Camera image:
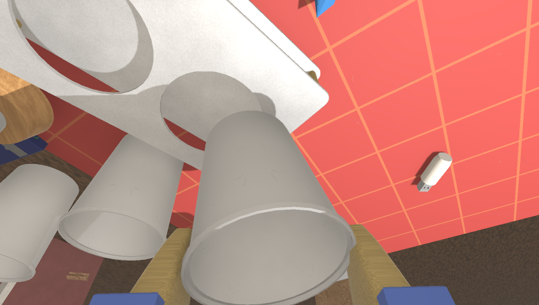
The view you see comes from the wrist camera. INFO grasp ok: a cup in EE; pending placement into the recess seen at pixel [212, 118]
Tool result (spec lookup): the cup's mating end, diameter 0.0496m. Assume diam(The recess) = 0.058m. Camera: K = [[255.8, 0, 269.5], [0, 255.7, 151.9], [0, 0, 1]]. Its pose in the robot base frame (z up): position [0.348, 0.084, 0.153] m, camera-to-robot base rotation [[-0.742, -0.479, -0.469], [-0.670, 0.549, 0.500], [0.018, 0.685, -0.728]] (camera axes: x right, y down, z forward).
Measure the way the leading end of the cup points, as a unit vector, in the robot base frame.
[0.02, 0.21, -0.98]
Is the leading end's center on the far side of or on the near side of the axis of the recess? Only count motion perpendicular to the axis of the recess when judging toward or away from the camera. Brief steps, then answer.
Leading end at (249, 149), recess at (212, 118)
Gap along the axis ≈ 12.1 mm
Pushed straight in, it lands at (250, 136)
Its miss has a component of 11.7 px to the far side
Scale that way ≈ 1.32 px/mm
Offset = 11.7 / 1.32 = 8.9 mm
=> Far side
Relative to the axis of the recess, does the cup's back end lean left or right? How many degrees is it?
Right, 7 deg
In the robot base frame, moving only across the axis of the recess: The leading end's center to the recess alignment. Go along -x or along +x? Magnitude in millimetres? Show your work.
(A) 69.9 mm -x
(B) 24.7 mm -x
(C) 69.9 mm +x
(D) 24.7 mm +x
Move right ≈ -23.3 mm, along [-0.87, -0.50, 0.00]
Move to the far side ≈ -8.9 mm, along [-0.50, 0.87, 0.00]
x: -23.3 × -0.87 + -8.9 × -0.5 = 24.7 mm
=> D
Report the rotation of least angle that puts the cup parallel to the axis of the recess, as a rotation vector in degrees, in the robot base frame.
[-12, 1, 0]
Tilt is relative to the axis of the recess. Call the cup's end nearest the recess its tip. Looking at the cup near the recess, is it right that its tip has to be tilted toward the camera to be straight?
Yes
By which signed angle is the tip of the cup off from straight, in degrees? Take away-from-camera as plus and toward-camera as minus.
+10°
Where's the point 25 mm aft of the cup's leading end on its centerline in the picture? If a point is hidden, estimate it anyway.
(254, 177)
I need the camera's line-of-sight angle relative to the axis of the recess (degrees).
37 deg
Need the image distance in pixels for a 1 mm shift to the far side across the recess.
1.4
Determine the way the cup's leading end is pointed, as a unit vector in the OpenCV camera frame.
[-0.17, -0.56, 0.81]
